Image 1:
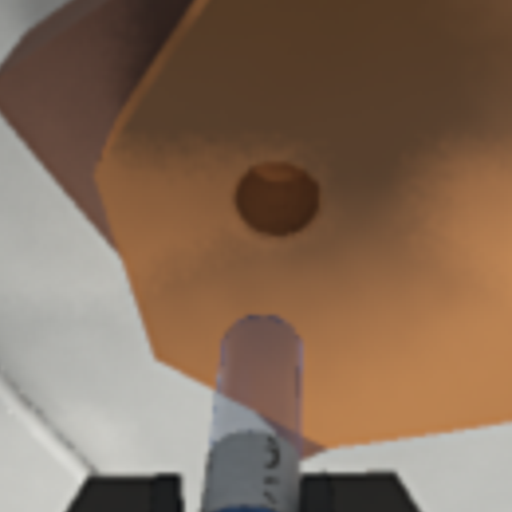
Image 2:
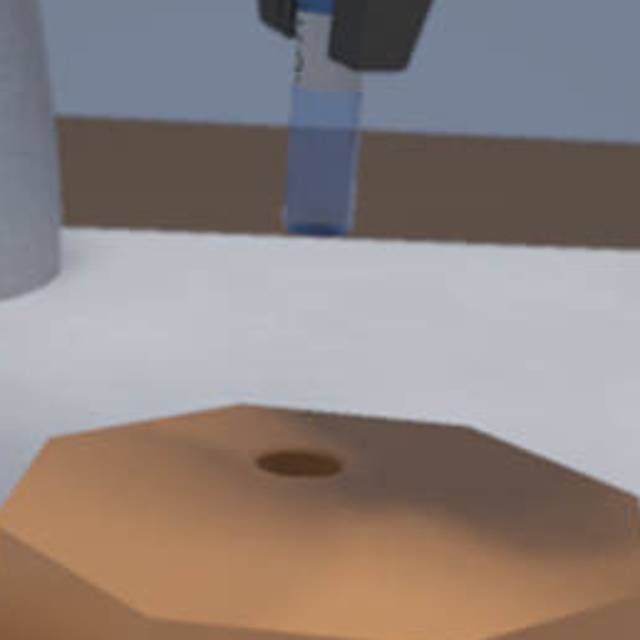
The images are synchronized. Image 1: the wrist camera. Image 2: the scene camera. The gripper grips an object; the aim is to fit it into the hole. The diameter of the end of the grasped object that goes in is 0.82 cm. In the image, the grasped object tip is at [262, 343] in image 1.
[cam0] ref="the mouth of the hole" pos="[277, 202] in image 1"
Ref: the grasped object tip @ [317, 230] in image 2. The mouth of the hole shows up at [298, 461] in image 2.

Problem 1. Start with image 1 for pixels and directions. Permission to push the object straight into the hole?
Yes. It's lined up and straight, so slide it straight in.
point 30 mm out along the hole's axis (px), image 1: [267, 348]
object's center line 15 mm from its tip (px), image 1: [254, 445]
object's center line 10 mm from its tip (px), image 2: [323, 148]
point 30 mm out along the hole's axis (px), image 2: [316, 227]
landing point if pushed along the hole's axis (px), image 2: [299, 459]
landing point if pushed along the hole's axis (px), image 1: [273, 199]

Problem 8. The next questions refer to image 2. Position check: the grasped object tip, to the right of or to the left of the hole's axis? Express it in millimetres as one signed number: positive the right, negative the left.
0.1
